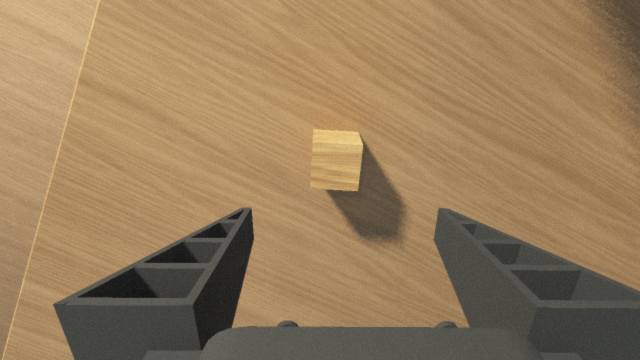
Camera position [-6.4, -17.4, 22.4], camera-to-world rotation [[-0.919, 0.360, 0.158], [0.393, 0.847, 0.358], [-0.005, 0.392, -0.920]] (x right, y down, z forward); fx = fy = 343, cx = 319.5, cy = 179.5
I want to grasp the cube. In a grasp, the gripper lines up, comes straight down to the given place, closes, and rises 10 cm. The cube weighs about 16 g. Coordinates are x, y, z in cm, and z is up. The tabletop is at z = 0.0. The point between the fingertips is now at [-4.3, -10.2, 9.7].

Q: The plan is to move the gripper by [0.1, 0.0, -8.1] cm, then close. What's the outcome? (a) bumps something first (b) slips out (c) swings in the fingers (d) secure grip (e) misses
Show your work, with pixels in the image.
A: Open fingertips: [274, 160] and [395, 160]
Their height above the table: 1.6 cm
Way in: clear.
The fingers overlap it by 1.4 cm from their tips.
Width at the pads: 3.0 cm
Once gripped, the pads press on it head-on.
Weight: about 16 g
Center of mass: [335, 159], 0.1 cm horizontally from the middle of where it's gripped
The pads can hold that.
Answer: d

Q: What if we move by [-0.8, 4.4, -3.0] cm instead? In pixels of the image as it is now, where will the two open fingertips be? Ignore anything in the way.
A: [313, 254] and [455, 254]

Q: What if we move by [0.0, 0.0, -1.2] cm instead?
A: [257, 210] and [428, 210]
